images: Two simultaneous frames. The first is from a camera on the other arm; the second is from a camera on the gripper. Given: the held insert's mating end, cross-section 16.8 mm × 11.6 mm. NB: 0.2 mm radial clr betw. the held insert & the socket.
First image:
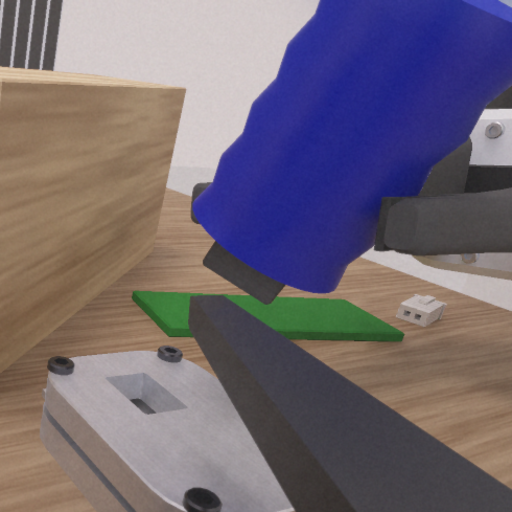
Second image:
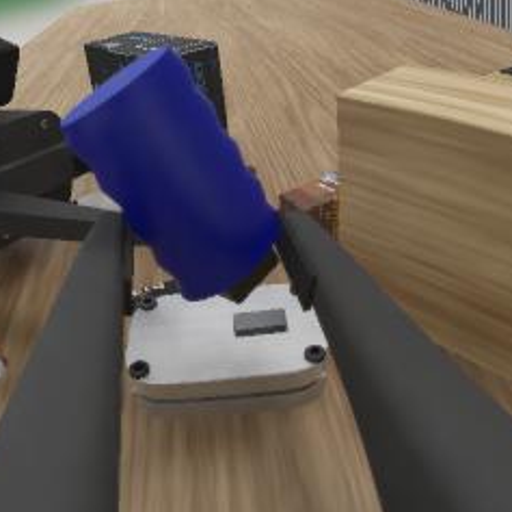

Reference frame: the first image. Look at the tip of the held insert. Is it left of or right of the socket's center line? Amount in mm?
14.1 mm right
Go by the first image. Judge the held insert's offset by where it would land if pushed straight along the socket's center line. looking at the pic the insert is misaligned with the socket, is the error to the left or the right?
to the right
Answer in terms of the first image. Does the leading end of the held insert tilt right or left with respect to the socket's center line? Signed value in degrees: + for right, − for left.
-17
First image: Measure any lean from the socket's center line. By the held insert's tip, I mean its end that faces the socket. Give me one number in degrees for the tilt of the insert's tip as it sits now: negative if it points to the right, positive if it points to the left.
+17°
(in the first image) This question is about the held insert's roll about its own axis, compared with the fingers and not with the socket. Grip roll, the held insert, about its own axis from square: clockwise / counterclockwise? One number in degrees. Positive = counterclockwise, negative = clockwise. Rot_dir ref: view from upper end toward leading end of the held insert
30
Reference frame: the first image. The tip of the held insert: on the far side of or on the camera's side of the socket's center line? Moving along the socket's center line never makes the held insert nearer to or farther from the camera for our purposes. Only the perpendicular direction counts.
Far side
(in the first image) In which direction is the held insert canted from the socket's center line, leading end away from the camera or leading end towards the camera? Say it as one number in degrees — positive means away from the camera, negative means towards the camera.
17
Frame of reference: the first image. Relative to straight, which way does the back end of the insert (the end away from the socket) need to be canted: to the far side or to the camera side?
Far side
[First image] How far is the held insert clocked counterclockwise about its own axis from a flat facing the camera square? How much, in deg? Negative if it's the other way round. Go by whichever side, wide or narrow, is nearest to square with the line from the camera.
1
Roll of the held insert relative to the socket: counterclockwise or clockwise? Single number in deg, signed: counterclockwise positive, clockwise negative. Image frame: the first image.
37
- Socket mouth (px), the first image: [145, 392]
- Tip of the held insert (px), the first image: [241, 273]
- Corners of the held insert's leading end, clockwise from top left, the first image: [217, 244], [279, 282], [266, 305], [201, 264]
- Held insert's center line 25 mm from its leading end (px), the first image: [309, 179]
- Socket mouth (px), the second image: [260, 322]
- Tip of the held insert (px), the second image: [247, 278]
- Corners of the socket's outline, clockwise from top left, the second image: [232, 313], [284, 308], [289, 331], [234, 337]
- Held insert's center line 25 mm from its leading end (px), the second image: [199, 207]
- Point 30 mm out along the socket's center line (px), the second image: [255, 243]
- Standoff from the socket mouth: 29.6 mm
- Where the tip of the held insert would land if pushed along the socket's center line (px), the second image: [253, 358]
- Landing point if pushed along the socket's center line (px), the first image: [209, 391]
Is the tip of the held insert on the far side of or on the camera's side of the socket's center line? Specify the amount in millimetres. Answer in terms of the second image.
16.4 mm to the camera's side
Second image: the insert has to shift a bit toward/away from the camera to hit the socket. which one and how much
away, 16.4 mm
